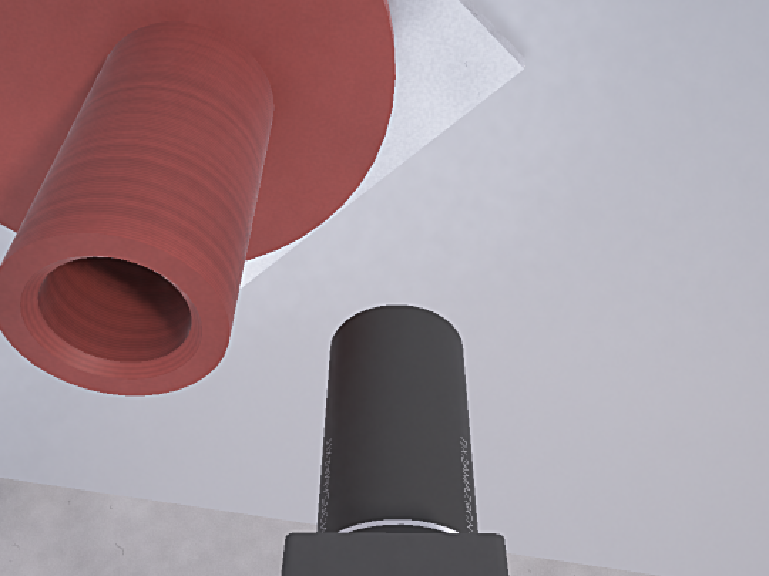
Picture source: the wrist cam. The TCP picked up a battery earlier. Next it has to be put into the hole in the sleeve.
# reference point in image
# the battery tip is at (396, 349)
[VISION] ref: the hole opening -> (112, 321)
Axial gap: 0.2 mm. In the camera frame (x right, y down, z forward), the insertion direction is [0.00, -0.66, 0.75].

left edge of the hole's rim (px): (34, 310)
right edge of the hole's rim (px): (189, 333)
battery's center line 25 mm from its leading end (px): (397, 486)
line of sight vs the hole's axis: 49.0°
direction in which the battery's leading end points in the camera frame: [0.00, -0.66, 0.75]
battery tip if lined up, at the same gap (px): (112, 322)
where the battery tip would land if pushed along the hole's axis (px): (396, 348)

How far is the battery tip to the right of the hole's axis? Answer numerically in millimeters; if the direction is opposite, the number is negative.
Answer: +44

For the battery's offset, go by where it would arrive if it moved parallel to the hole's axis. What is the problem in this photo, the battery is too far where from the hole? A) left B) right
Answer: B
